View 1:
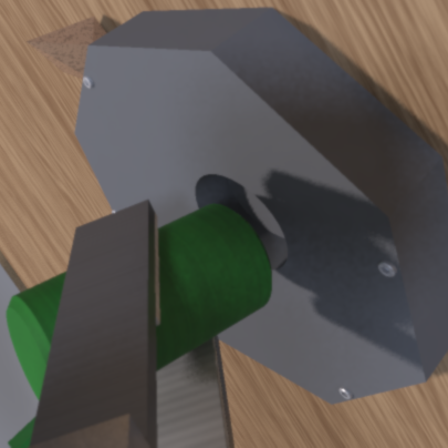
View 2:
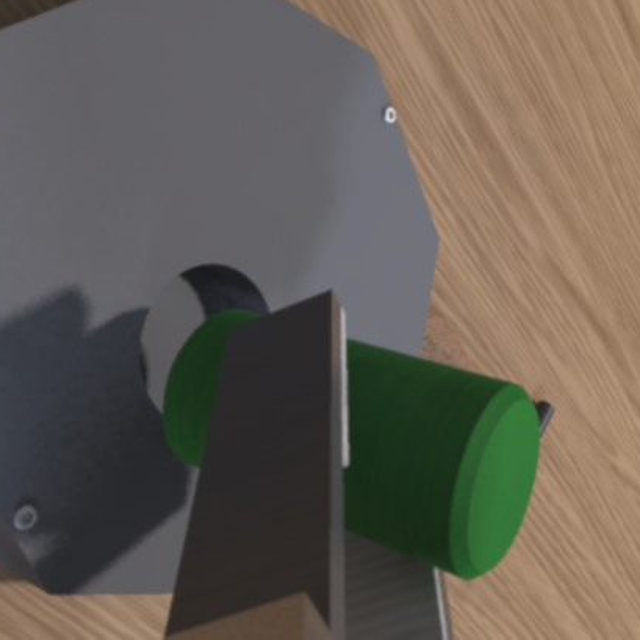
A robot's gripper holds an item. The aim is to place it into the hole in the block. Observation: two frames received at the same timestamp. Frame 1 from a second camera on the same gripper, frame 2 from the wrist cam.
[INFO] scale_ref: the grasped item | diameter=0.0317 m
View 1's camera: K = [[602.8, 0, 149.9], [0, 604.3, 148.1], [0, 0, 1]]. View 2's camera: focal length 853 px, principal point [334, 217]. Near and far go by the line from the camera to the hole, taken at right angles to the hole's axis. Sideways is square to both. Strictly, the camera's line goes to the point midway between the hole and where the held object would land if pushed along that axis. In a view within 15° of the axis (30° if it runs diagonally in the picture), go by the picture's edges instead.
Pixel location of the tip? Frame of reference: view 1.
[237, 253]
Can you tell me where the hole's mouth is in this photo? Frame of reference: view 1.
[238, 222]
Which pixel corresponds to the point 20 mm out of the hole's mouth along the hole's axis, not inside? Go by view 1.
[194, 264]
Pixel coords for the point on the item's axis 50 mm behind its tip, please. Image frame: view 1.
[81, 336]
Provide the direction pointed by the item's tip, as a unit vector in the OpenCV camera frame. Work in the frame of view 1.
[0.82, -0.32, 0.48]
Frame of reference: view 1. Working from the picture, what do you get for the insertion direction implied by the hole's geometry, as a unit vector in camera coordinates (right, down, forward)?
[0.71, -0.55, 0.45]
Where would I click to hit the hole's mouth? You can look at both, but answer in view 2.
[211, 346]
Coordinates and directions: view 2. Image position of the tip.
[213, 384]
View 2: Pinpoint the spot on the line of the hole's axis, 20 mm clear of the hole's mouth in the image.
[271, 353]
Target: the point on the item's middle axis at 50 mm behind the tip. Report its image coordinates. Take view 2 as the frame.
[433, 459]
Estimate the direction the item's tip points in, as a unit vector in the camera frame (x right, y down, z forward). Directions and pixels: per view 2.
[-0.82, -0.14, 0.55]
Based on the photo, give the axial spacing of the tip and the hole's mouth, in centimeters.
1.18 cm
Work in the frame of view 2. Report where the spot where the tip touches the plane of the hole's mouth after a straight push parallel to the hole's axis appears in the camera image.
[179, 378]
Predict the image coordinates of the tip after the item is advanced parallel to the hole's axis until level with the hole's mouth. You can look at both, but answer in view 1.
[263, 228]
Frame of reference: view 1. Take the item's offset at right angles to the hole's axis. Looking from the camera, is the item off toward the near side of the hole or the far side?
Near side
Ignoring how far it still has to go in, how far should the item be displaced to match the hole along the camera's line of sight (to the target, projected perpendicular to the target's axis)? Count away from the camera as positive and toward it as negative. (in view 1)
+8.2 mm
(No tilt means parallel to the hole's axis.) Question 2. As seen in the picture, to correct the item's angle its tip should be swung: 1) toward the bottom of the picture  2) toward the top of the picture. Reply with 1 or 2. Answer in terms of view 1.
2
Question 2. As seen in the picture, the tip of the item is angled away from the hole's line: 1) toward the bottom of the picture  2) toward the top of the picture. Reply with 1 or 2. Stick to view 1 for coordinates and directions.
1
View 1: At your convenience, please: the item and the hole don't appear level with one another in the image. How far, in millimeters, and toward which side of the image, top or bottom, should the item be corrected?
Toward the top, 6.0 mm
